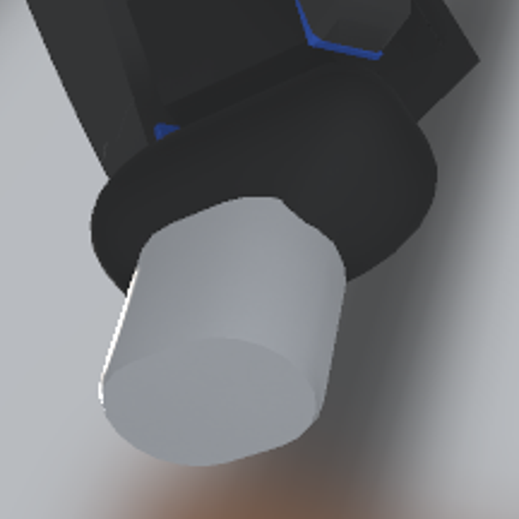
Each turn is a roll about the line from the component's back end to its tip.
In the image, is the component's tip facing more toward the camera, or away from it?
toward

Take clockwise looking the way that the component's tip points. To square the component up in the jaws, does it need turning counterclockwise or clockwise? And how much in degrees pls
clockwise, 28°
